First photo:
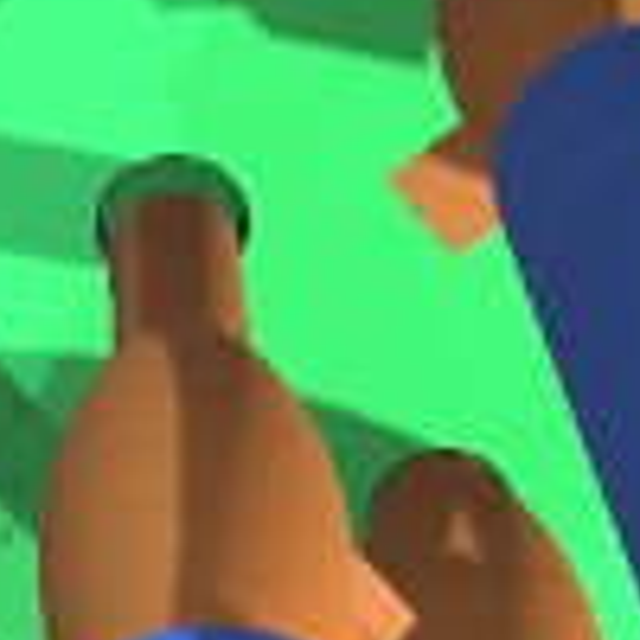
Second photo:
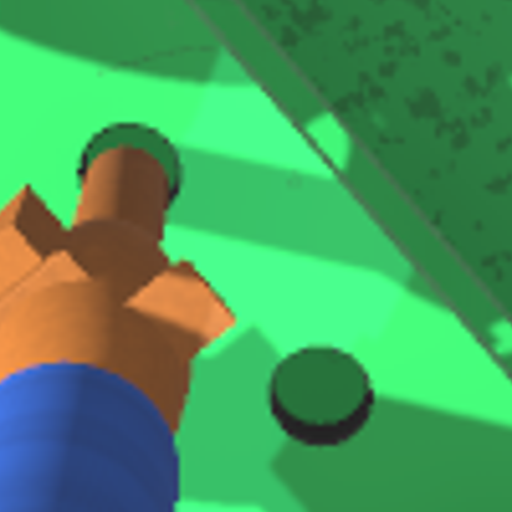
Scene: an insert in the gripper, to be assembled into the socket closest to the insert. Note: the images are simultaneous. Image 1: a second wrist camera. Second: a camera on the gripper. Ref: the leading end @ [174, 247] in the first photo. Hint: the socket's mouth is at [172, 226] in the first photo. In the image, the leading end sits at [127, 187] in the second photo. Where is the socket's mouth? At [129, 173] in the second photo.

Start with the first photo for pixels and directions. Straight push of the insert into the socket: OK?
Yes. It's lined up and straight, so guide it straight in.

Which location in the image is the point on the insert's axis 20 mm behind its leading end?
[187, 439]

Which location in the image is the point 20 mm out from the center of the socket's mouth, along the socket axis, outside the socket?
[186, 410]

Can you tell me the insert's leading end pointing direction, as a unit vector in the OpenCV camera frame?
[-0.06, -0.34, 0.94]

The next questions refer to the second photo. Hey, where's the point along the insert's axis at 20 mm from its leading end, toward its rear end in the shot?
[104, 293]

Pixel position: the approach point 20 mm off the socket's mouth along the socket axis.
[107, 275]

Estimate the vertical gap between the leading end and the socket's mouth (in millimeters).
2.8

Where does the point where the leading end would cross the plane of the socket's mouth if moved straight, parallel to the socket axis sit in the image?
[129, 174]

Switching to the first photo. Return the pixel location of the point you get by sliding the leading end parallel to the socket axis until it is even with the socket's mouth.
[172, 224]

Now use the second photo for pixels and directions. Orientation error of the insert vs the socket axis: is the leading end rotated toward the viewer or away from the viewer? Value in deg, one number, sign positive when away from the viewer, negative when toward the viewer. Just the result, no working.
-0.1
